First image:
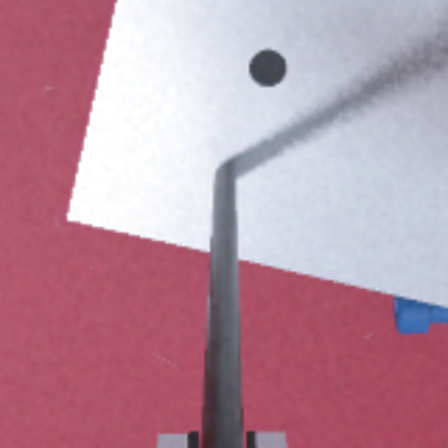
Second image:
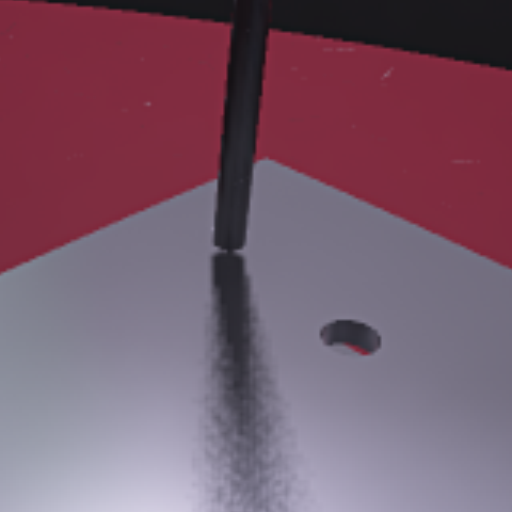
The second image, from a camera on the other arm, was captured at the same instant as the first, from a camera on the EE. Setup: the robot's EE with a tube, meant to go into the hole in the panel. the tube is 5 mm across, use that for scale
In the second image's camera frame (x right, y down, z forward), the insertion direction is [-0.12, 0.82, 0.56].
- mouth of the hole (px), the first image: (268, 68)
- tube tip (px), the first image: (225, 176)
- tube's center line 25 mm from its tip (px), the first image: (224, 207)
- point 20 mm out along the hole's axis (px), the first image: (271, 84)
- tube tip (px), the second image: (229, 242)
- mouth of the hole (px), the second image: (351, 337)
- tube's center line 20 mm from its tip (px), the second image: (241, 118)
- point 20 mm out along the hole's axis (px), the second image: (374, 207)
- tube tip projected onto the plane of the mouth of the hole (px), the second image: (227, 256)
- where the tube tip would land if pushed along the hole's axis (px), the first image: (225, 173)
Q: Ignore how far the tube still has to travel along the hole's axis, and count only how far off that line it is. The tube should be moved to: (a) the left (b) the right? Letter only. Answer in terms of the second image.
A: b
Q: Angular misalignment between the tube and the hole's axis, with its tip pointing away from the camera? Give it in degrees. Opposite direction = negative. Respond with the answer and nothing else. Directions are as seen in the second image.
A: 0
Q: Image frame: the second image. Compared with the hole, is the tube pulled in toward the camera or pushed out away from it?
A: Pushed out
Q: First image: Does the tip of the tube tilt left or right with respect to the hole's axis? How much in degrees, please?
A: 0°
